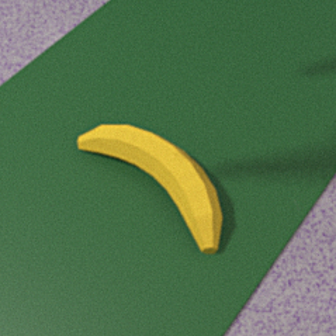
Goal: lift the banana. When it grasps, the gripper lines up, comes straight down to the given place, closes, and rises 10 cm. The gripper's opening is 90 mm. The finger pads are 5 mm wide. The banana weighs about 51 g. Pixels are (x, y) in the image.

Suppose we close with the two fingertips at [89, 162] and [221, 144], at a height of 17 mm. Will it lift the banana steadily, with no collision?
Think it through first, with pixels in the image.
Way in: clear.
The fingers overlap it by 7 mm from their tips.
They meet a corner or a slope.
That's too steep for friction to hold.
Answer: No
